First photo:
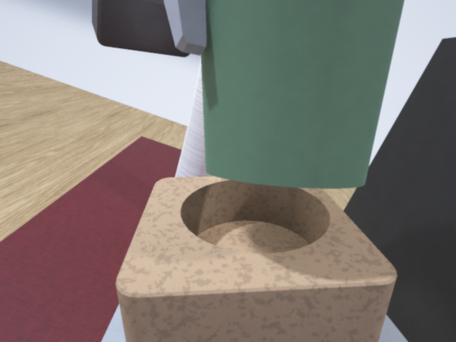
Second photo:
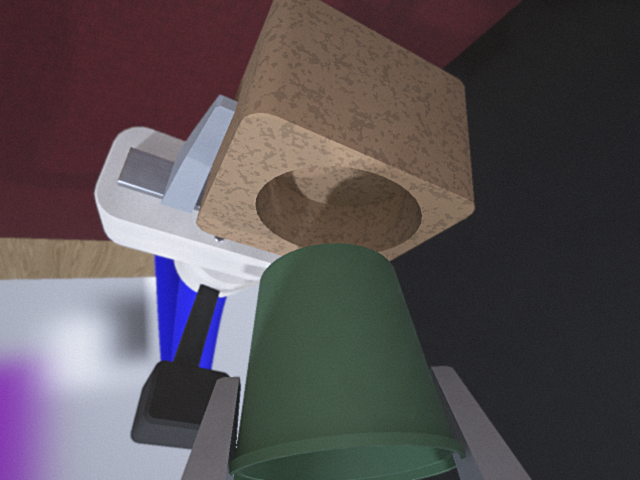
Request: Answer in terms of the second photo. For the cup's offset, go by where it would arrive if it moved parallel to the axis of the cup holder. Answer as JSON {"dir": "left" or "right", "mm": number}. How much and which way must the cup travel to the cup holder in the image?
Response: {"dir": "right", "mm": 1}
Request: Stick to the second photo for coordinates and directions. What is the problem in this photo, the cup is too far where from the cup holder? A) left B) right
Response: A
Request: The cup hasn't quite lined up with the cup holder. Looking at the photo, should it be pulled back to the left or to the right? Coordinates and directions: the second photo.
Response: It should be pulled back to the right.
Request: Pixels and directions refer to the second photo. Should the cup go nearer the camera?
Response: Yes
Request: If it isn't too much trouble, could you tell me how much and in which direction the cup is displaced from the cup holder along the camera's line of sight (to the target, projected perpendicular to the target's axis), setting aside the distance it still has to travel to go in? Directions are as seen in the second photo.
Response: 13 mm away from the camera
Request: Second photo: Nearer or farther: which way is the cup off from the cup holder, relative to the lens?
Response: Farther
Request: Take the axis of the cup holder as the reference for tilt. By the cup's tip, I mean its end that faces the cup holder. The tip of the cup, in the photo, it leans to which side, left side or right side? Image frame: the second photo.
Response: left
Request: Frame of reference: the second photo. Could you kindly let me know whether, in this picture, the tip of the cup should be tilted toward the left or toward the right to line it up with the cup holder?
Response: The tip should be tilted toward the right.
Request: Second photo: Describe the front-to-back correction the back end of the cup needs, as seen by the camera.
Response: Leaning away from the camera
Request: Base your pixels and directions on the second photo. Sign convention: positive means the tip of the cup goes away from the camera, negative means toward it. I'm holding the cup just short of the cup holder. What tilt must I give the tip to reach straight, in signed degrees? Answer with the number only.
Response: -12
